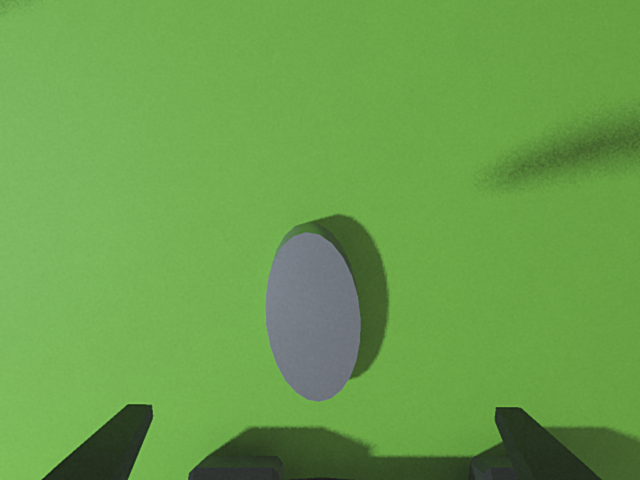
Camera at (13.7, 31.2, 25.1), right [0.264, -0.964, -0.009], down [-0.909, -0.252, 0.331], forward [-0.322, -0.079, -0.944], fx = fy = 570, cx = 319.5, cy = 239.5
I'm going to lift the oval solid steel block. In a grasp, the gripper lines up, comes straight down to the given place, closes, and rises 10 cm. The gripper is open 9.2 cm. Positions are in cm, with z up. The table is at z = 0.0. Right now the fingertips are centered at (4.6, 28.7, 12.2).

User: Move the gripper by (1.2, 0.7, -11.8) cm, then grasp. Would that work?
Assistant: No
